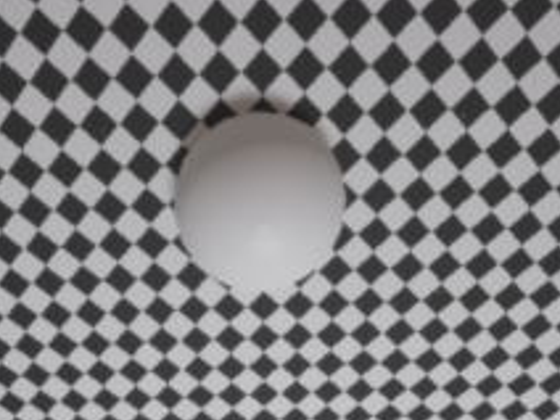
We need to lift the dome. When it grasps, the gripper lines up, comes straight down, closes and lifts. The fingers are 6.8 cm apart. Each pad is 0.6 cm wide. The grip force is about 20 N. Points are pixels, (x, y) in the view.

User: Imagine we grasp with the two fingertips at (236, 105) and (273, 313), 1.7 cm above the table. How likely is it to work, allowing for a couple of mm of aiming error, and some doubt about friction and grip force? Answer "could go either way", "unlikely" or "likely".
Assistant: could go either way
